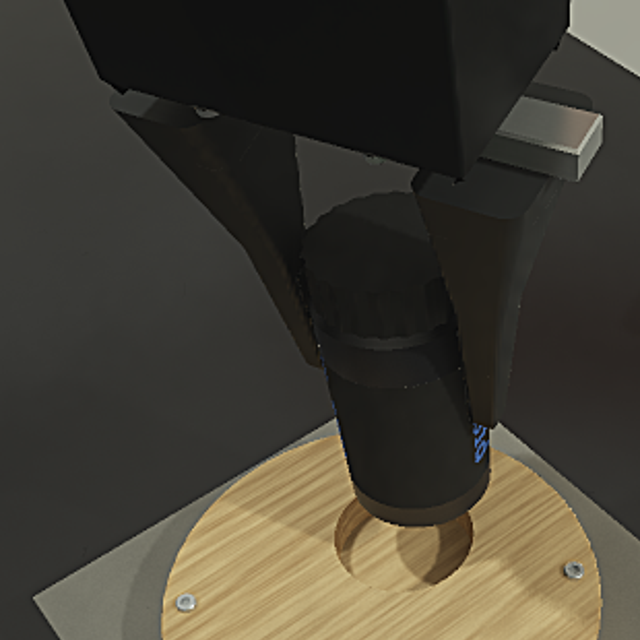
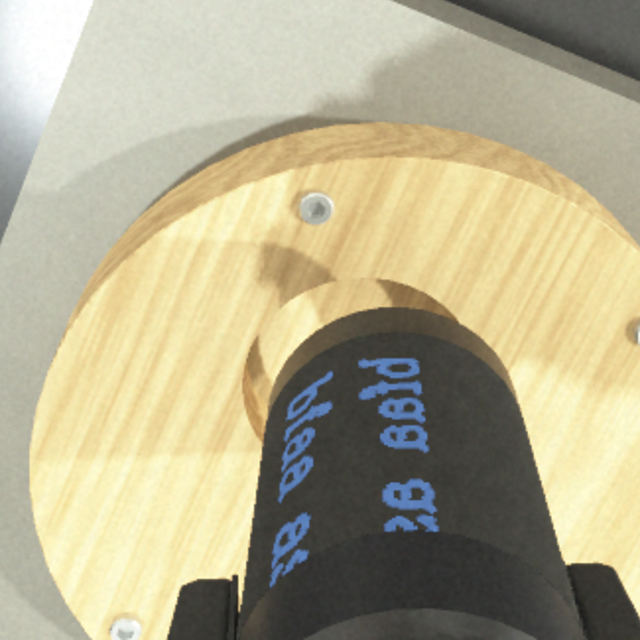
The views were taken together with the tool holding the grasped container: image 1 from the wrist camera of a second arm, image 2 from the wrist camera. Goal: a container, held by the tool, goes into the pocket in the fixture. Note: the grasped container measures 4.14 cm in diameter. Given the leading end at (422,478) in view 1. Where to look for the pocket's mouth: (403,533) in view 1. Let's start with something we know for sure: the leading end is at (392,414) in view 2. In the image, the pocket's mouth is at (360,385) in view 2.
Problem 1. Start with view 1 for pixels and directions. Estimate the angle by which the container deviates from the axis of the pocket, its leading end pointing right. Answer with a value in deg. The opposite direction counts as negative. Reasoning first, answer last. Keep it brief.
Leading end at (422,478)
50 mm back along its center line: (402,342)
If it were straight, that would be at (409,348)
The difference has a component of 6.9 px left
At about 3.98 px/mm, that's 6.9 / 3.98 = 1.7 mm
Its back end leans asin(1.7 / 50) = 2° that way, so its leading end points right
Answer: 2
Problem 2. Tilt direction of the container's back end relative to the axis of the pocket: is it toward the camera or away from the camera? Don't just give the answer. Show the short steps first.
Leading end at (422,478)
50 mm back along its center line: (402,342)
If it were straight, that would be at (409,348)
The difference has a component of 6.5 px away from the camera
At about 2.72 px/mm, that's 6.5 / 2.72 = 2.4 mm
Its back end leans asin(2.4 / 50) = 3° that way, so its leading end points toward the camera
Answer: Away
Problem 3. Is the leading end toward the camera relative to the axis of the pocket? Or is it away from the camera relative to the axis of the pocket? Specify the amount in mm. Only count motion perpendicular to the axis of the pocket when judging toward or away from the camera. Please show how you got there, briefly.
View 1: leading end at (422,478), pocket at (403,533)
View 2: leading end at (392,414), pocket at (360,385)
Let g be the gap along the axis, d the offset away from view 1's camera, and s the offset to the right in view 1
s ≈ 7.5 mm
In view 1 it looks 15.6 mm out along the axis: 0.6 g + 0.8 d - 0.02 s = 15.6
In view 2 it looks 5.2 mm out along the axis: 0.55 g - 0.74 d - 0.39 s = 5.2
Solving: g = 20.5 mm, d = 4.3 mm
Answer: Away, 4.3 mm
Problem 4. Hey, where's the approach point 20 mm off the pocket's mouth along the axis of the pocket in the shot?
(398,493)
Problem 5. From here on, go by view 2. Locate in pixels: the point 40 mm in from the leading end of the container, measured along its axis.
(404,597)
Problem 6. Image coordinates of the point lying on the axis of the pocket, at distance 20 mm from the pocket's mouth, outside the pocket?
(368,453)
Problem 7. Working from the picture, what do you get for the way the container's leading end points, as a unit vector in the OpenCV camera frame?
[0.00, -0.24, 0.97]
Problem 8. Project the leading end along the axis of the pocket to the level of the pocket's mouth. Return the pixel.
(382,348)
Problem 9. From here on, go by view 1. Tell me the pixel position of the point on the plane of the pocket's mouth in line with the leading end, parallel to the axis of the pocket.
(426,520)
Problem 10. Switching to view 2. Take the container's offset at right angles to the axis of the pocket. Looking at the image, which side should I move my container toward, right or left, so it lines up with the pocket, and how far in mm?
Left, 4.8 mm
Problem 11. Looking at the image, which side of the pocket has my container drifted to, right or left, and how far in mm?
Right, 4.8 mm
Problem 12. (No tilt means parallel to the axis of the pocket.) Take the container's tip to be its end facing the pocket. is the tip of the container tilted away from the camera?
yes
